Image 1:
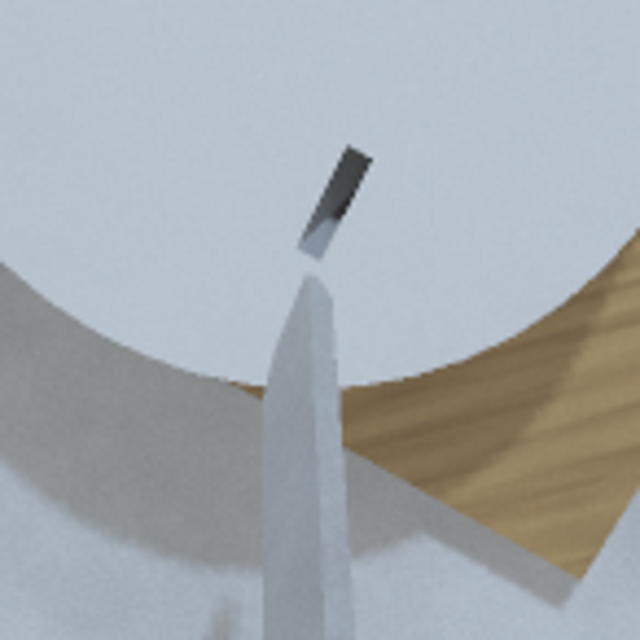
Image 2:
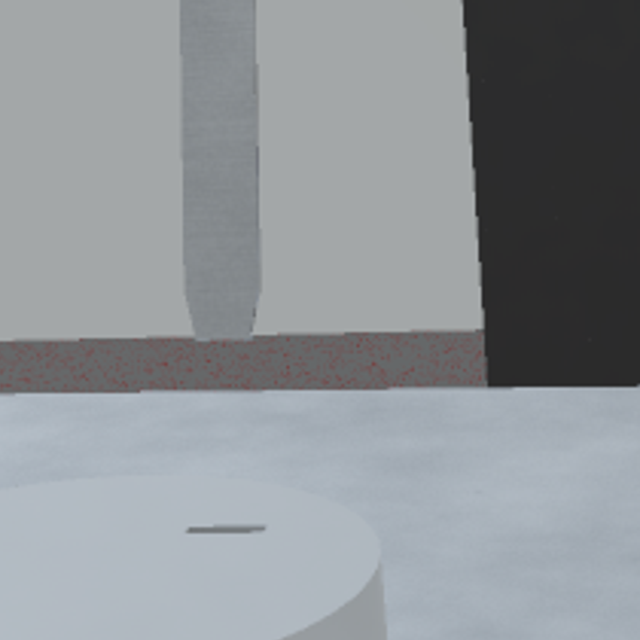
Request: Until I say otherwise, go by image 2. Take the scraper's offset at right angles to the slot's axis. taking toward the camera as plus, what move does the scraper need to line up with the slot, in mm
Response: +4.3 mm
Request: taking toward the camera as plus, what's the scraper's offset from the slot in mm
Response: -4.3 mm
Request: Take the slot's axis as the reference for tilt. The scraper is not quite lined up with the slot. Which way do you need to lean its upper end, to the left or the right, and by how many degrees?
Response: To the left, 4°
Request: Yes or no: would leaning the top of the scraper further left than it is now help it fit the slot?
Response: yes
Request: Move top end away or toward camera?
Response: toward
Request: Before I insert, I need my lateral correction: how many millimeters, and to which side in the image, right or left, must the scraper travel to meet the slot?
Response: 2.4 mm, left
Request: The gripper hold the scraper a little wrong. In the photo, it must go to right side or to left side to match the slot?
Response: Left side
